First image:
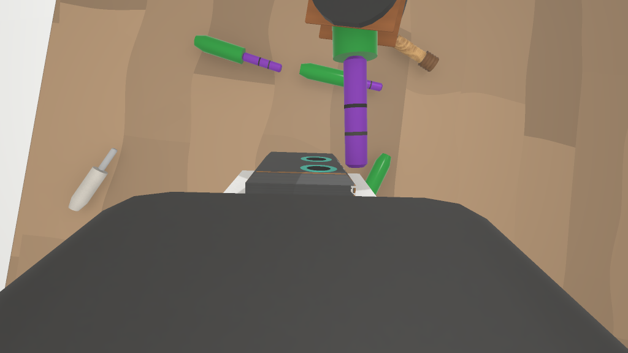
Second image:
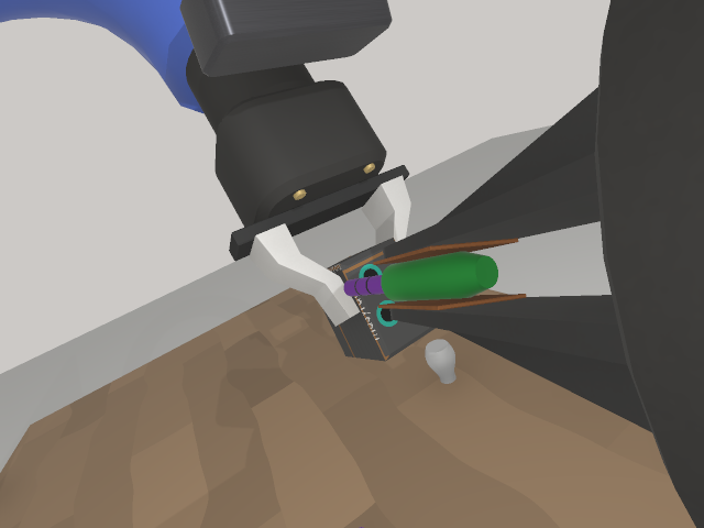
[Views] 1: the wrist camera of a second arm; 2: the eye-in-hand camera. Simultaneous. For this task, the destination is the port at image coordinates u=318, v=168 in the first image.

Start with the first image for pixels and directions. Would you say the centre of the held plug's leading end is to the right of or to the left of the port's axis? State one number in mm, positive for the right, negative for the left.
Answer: 10.8
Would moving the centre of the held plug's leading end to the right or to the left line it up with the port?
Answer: left
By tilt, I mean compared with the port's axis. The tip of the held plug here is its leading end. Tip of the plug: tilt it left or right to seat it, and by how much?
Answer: Left by 4.4°
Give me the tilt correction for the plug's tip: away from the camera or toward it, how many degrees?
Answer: Away from the camera, 4.4°
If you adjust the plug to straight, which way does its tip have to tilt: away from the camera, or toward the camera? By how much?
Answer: Away from the camera, 4.4 degrees
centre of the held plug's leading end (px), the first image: (356, 167)
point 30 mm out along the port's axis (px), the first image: (323, 57)
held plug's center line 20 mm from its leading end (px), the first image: (355, 95)
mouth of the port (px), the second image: (371, 277)
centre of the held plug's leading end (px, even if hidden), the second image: (349, 288)
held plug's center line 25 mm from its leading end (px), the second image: (387, 283)
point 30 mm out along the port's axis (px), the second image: (412, 265)
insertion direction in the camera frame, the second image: [-0.40, 0.15, 0.90]
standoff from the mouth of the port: 0.8 mm
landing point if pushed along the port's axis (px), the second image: (348, 288)
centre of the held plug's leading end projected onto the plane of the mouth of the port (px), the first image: (356, 169)
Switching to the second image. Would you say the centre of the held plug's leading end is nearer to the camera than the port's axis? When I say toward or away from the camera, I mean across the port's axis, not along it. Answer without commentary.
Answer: yes
